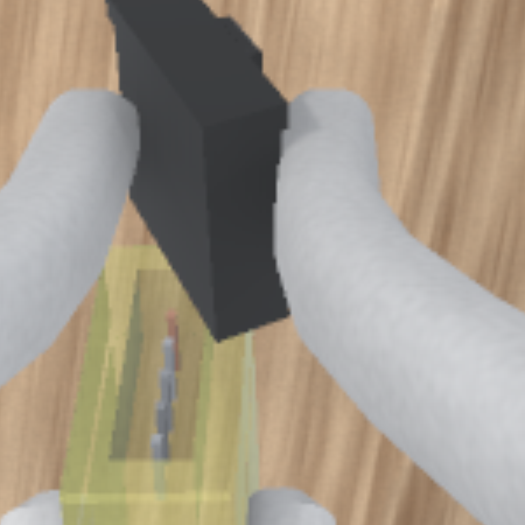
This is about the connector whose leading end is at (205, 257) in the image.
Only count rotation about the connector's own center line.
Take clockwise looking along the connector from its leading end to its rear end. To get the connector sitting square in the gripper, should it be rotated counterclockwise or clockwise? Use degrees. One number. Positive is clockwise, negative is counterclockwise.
-26
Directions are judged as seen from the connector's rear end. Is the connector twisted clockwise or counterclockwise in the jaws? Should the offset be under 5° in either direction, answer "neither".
Counterclockwise
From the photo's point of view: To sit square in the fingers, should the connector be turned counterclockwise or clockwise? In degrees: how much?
Clockwise, 26°
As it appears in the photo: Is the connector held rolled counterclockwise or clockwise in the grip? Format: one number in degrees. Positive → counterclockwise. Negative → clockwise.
+26
